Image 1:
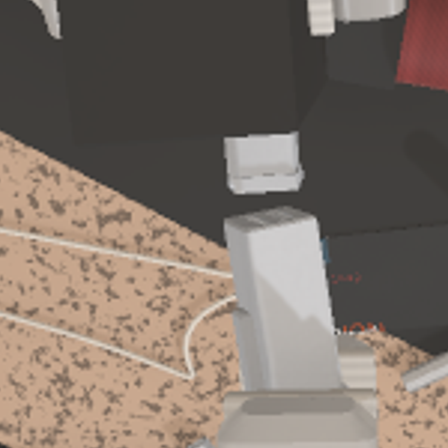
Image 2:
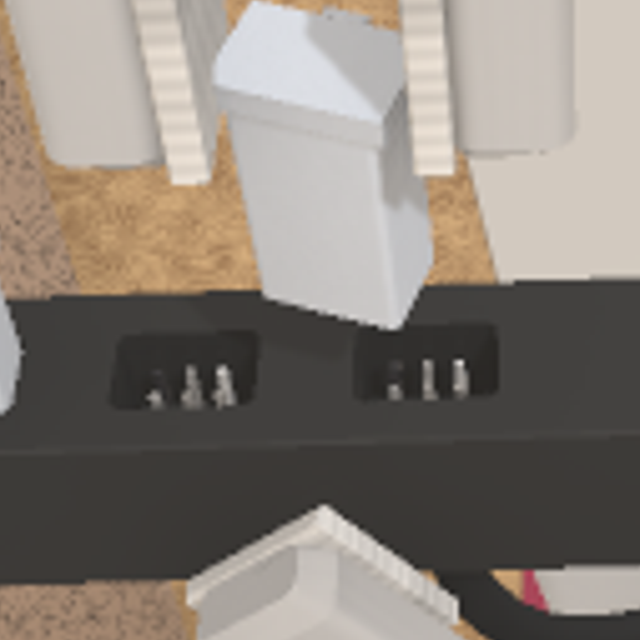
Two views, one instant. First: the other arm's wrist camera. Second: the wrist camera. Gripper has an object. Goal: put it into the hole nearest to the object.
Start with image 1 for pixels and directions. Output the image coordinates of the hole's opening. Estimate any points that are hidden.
(229, 114)
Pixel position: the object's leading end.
(268, 217)
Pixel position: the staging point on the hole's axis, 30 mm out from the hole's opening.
(256, 408)
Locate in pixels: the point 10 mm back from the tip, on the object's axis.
(283, 310)
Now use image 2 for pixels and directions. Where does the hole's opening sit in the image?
(425, 361)
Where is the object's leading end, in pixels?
(349, 278)
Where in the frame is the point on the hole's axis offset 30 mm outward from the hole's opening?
(391, 30)
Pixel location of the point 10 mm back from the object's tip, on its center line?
(333, 176)
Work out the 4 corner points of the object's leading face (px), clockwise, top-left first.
(301, 225), (437, 258), (398, 334), (260, 299)
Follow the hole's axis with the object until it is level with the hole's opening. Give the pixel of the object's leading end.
(364, 386)
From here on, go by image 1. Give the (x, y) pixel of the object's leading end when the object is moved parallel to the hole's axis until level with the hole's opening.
(258, 109)
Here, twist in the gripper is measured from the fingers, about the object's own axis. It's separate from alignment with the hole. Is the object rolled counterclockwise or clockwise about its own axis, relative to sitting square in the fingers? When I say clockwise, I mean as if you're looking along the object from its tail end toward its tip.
clockwise
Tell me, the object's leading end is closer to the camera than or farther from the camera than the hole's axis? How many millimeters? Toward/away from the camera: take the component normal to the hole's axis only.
4 mm farther
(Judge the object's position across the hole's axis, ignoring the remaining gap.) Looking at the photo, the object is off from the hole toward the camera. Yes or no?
No
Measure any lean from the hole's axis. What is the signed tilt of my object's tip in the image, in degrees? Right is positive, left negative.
-5°
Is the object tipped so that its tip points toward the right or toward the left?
Its tip points toward the left.
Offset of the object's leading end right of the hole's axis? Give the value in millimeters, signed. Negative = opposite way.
3
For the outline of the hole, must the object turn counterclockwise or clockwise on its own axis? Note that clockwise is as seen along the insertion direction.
counterclockwise
